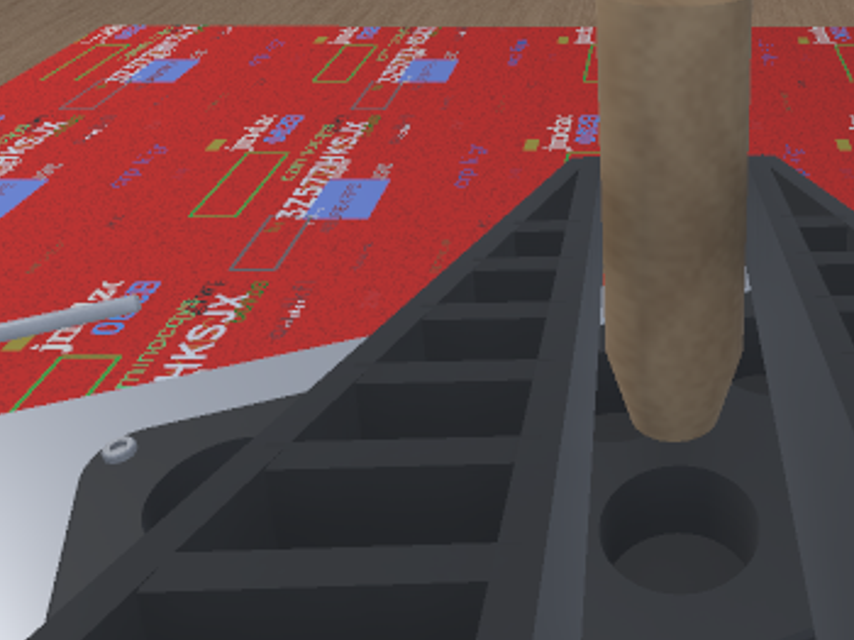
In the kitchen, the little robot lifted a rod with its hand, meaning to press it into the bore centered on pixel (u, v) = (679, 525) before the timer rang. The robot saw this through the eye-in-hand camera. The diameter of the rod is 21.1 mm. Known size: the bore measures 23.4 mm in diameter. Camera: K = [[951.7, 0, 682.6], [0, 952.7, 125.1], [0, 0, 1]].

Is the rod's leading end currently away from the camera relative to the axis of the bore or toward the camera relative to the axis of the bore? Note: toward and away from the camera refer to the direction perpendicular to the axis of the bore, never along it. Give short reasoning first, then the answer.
Lower end at (674, 413), bore at (679, 525)
Gap along the axis ≈ 6.8 mm
Pushed straight in, it lands at (674, 446)
Its miss has a component of 77.9 px away from the camera
Scale that way ≈ 4.96 px/mm
Offset = 77.9 / 4.96 = 15.7 mm
So: Away

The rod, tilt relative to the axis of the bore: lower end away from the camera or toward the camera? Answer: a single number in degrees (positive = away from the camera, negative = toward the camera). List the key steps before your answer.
Lower end at (674, 413)
50 mm back along its center line: (674, 112)
If it were straight, that would be at (675, 124)
The difference has a component of 13.6 px away from the camera
At about 2.96 px/mm, that's 13.6 / 2.96 = 4.6 mm
Its tail end leans asin(4.6 / 50) = 5° that way, so its lower end points toward the camera
So: -5

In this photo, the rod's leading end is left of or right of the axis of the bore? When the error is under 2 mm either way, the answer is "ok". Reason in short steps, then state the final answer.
Lower end at (674, 413), bore at (679, 525)
Gap along the axis ≈ 6.8 mm
Pushed straight in, it lands at (674, 446)
Its miss has a component of 5.8 px left
Scale that way ≈ 6.54 px/mm
Offset = 5.8 / 6.54 = 0.9 mm
So: ok

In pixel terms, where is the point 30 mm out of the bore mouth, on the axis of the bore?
(680, 357)

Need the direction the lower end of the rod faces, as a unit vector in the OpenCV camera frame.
[0.00, 0.94, 0.33]
